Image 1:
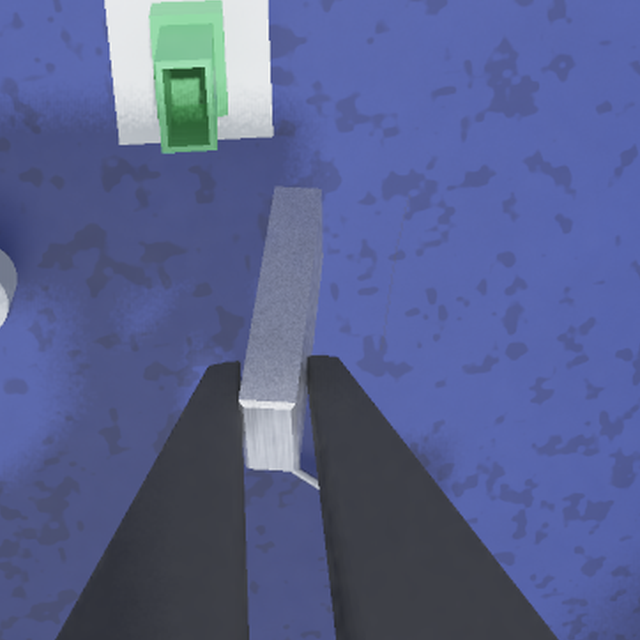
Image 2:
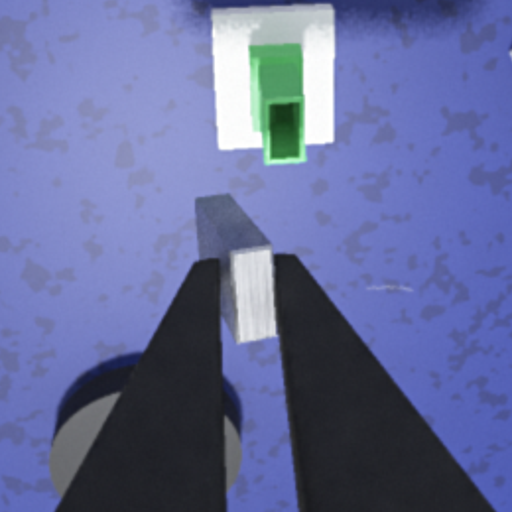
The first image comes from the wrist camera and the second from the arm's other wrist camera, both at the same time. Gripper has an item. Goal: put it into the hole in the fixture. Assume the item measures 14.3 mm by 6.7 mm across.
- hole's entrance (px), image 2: [284, 131]
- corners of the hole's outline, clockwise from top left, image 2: [268, 104], [299, 102], [300, 158], [270, 160]
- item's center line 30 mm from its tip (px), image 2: [246, 282]

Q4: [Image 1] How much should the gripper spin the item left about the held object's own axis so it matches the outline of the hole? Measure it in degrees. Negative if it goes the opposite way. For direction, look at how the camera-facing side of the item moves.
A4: 0.5

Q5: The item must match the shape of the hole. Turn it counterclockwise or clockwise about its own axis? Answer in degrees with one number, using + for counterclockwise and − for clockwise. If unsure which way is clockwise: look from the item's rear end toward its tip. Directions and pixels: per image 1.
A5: 0.5
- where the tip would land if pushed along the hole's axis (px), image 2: [211, 130]

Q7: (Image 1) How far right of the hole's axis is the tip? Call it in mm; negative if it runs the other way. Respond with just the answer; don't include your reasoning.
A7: 17.5
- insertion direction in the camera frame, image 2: [-0.12, -0.38, 0.92]

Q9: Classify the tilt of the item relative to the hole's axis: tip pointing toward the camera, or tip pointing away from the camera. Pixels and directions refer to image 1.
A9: toward

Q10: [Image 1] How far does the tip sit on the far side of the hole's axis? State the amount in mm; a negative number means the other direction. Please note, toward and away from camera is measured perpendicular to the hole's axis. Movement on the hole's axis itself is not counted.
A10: 1.1

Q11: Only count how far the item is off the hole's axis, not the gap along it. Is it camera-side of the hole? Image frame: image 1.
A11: No.
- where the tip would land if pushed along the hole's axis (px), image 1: [284, 109]
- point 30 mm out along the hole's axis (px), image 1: [180, 182]
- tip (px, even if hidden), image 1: [300, 220]
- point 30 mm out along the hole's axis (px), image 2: [297, 198]
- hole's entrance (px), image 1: [186, 107]
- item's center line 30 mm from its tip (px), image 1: [275, 397]
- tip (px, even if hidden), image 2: [213, 231]

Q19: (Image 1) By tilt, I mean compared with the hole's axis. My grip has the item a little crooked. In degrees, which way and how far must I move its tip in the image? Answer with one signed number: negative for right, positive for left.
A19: 9.8°

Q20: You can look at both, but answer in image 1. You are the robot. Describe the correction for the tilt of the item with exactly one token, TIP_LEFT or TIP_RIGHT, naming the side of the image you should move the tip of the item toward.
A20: TIP_LEFT
